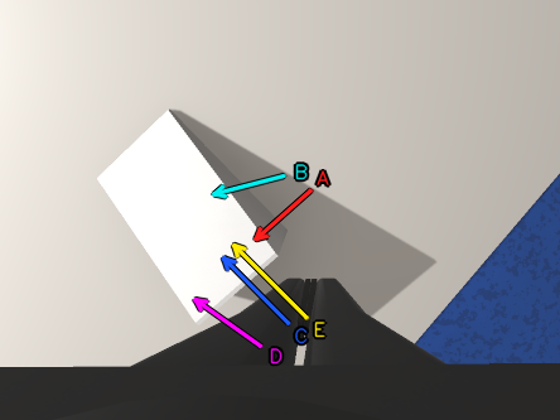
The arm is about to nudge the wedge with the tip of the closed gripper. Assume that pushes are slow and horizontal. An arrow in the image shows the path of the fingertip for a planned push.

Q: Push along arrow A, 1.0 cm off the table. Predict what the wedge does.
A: It slides, and turns clockwise by about 20° (seen from above).
